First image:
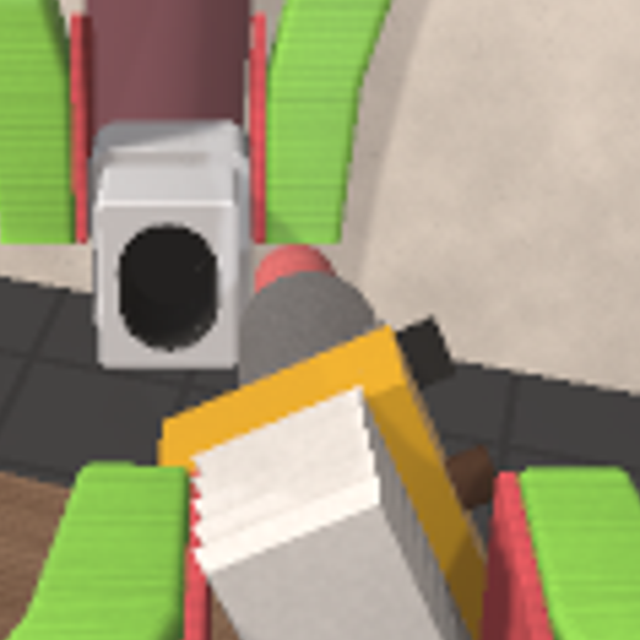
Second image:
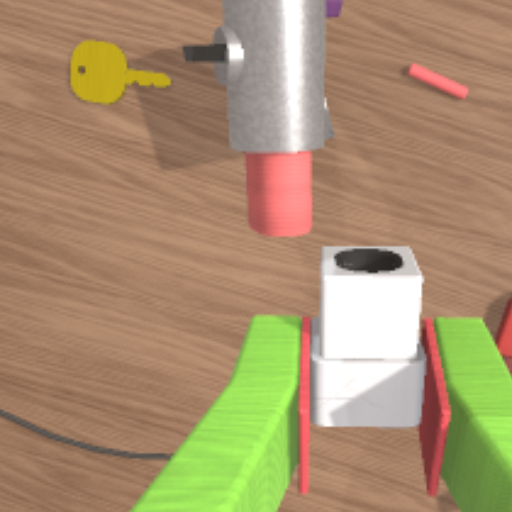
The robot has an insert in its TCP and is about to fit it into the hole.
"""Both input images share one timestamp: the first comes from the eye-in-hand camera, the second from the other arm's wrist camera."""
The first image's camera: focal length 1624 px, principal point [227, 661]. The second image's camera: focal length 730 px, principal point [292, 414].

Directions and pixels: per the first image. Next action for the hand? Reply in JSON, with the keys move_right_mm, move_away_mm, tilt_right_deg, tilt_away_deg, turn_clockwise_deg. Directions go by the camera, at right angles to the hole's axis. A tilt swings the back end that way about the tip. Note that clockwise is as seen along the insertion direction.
{"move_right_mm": -13.8, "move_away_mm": 0.9, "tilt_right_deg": -1, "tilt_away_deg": 0, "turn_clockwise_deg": 25}

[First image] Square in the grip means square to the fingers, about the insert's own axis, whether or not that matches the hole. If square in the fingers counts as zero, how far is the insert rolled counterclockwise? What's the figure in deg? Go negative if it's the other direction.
+25
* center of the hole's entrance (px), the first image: [168, 289]
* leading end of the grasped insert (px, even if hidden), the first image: [301, 295]
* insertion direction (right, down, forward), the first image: [0.00, -0.56, 0.83]
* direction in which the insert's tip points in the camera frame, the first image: [-0.02, -0.56, 0.83]
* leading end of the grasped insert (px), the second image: [279, 228]
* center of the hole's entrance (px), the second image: [368, 259]
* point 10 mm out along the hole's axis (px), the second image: [371, 194]
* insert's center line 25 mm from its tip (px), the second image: [274, 44]
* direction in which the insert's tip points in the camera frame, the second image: [0.02, 0.89, 0.46]
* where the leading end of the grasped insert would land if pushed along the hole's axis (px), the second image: [280, 261]
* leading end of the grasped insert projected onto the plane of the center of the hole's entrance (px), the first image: [299, 278]

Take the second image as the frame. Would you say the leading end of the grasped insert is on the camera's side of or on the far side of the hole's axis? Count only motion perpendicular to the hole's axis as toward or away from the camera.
camera's side
